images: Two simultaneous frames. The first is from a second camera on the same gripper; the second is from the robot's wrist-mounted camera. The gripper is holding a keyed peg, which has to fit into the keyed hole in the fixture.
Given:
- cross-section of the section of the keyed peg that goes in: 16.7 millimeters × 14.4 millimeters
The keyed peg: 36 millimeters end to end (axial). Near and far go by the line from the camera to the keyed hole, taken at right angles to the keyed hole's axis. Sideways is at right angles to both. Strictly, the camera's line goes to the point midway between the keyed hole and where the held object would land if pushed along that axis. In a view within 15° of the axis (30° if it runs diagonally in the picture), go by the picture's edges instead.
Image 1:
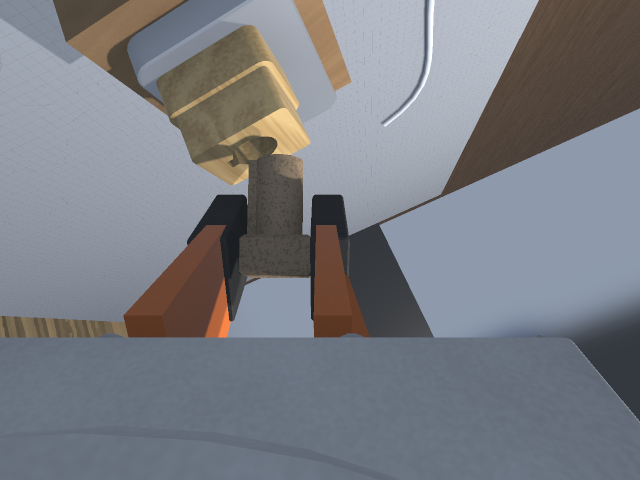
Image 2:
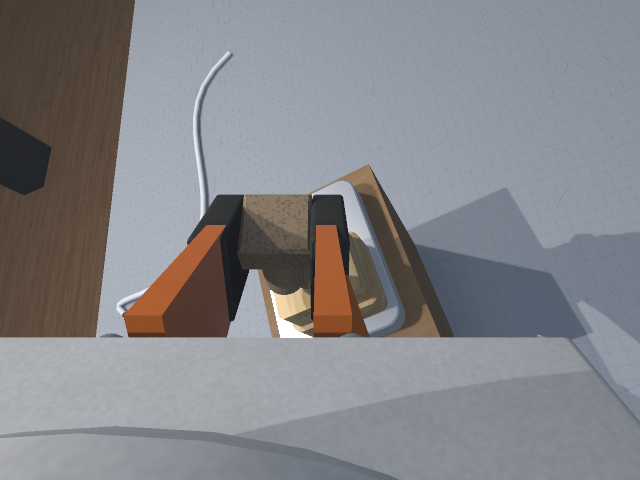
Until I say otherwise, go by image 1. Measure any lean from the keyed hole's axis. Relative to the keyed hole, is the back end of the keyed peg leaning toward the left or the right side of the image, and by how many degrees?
Toward the left side, 23 degrees
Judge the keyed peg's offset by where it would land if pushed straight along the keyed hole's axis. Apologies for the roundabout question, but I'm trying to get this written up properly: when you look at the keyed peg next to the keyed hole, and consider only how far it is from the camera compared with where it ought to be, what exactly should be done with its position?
Move it farther from the camera
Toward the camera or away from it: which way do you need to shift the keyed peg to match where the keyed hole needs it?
Away
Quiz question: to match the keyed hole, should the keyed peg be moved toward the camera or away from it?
Away from it
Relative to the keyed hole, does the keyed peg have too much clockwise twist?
Yes.
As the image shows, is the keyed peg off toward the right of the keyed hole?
Yes
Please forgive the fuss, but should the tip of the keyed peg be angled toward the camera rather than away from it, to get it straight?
No
